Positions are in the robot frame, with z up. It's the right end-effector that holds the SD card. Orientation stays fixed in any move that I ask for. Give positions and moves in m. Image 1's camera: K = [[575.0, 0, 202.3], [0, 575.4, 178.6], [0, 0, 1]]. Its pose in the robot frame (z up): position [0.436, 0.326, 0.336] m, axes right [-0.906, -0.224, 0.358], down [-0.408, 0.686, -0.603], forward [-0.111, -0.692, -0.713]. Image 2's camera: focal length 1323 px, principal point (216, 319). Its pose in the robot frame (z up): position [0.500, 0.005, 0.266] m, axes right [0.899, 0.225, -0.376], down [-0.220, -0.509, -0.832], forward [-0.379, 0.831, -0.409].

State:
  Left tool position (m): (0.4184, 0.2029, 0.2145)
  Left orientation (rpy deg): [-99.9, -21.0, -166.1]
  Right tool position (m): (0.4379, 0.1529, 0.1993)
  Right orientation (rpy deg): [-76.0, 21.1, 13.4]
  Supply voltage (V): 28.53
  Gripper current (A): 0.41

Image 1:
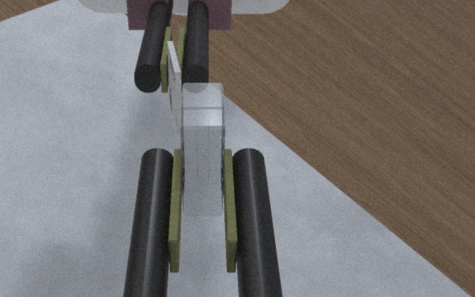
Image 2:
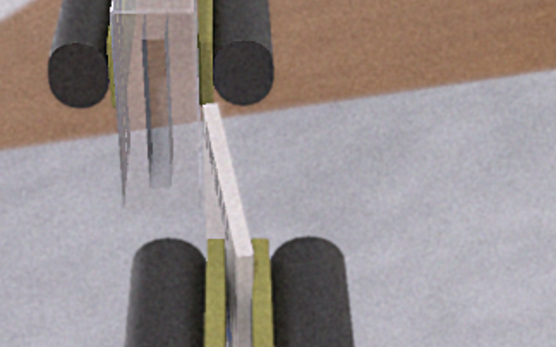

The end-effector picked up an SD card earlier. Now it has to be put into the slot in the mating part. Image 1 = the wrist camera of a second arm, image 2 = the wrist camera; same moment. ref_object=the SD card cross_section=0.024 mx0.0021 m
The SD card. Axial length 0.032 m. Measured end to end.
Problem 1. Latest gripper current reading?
0.41 A
